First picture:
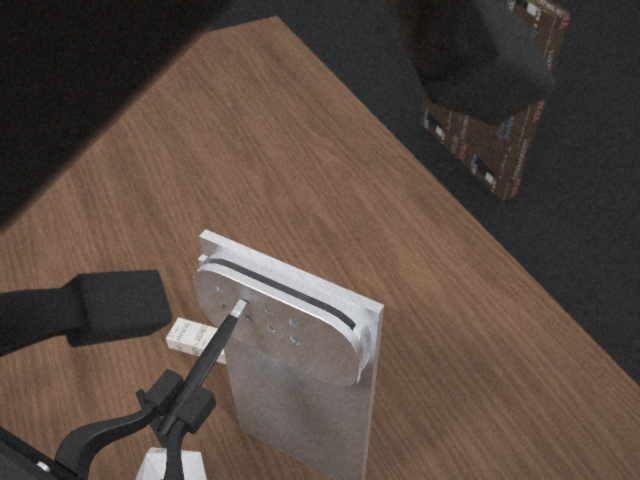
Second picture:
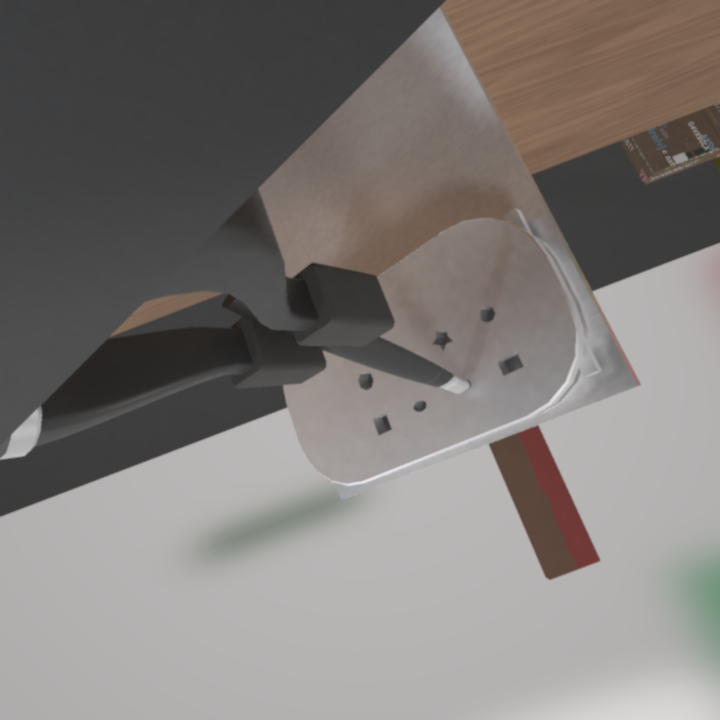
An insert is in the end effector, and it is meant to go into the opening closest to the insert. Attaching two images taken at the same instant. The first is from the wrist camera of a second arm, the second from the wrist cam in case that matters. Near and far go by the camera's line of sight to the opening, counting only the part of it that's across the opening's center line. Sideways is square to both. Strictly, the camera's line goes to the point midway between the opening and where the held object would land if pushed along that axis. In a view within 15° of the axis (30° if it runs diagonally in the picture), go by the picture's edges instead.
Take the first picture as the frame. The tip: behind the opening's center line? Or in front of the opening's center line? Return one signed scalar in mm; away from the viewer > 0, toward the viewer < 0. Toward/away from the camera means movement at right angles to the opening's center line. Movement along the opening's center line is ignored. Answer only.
-0.3

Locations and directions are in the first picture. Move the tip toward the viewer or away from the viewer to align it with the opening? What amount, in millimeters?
Away, 0.3 mm

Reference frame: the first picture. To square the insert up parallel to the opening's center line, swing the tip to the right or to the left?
Right

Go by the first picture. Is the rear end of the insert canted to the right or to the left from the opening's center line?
Right

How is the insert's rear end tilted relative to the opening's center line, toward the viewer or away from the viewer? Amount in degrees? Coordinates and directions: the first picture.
Away, 15°

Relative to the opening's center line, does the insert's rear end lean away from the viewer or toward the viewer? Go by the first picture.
Away

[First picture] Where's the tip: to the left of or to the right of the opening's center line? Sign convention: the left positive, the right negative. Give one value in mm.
0.5
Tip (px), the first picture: (243, 301)
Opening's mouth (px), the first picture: (244, 300)
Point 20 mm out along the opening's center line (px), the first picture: (216, 335)
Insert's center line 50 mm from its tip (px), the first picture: (176, 408)
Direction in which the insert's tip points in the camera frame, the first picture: [0.47, -0.80, 0.37]
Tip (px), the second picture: (462, 387)
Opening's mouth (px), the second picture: (462, 386)
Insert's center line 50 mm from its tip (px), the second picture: (289, 319)
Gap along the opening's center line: 0.8 mm
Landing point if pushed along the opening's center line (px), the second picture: (464, 387)
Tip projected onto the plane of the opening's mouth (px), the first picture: (244, 300)
